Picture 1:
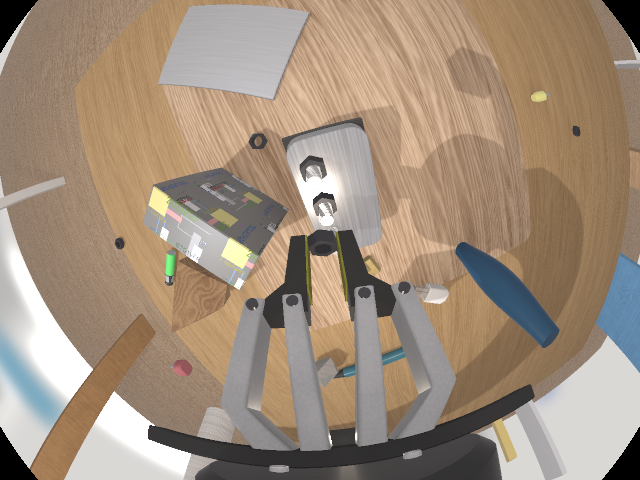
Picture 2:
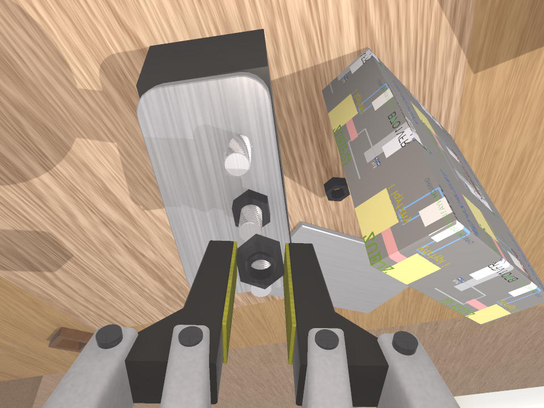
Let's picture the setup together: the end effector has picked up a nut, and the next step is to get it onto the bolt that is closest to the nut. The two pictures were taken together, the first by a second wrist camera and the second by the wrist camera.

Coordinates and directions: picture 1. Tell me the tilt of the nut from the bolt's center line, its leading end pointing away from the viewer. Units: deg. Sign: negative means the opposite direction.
-12.4

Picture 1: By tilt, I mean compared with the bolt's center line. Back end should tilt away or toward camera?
toward

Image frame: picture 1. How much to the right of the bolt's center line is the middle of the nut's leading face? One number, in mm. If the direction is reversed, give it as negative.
-3.7

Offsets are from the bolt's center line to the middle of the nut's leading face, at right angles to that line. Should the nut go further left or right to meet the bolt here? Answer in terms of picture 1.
right
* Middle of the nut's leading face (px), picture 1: (322, 237)
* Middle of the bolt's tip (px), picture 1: (327, 220)
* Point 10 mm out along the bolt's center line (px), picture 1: (328, 233)
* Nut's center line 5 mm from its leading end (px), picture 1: (322, 245)
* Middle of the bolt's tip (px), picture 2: (249, 232)
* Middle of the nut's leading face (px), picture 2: (260, 256)
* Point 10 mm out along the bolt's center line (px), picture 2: (248, 250)
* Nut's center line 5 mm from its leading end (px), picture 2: (260, 263)
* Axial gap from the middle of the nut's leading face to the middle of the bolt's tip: 12.9 mm
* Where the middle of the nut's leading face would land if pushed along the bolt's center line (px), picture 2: (261, 233)
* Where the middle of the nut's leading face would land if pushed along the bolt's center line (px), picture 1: (320, 221)
